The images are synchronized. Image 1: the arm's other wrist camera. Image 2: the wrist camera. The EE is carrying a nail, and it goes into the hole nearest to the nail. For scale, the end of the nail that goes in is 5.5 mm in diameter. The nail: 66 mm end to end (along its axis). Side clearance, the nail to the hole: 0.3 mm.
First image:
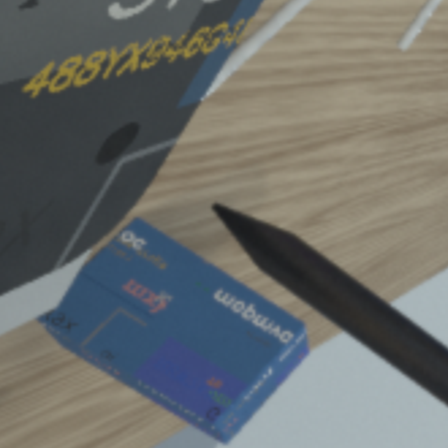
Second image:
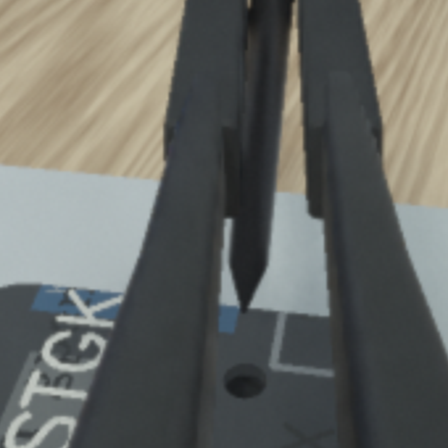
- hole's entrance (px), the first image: (117, 143)
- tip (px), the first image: (213, 205)
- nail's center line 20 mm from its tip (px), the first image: (362, 314)
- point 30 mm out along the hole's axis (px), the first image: (355, 297)
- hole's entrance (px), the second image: (245, 380)
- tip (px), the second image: (243, 311)
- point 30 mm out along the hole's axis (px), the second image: (242, 196)
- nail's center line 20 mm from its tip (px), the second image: (255, 184)
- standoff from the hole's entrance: 1.2 cm
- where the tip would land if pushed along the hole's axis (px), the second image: (244, 380)
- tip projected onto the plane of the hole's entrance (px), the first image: (118, 143)
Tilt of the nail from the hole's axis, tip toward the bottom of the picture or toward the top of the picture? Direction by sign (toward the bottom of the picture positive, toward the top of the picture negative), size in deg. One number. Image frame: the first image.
-3
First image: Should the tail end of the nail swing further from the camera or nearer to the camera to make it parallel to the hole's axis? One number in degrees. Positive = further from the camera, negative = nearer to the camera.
-4
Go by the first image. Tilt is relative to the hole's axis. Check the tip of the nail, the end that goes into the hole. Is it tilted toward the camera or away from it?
Toward the camera
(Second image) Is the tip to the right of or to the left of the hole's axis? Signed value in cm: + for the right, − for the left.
0.0
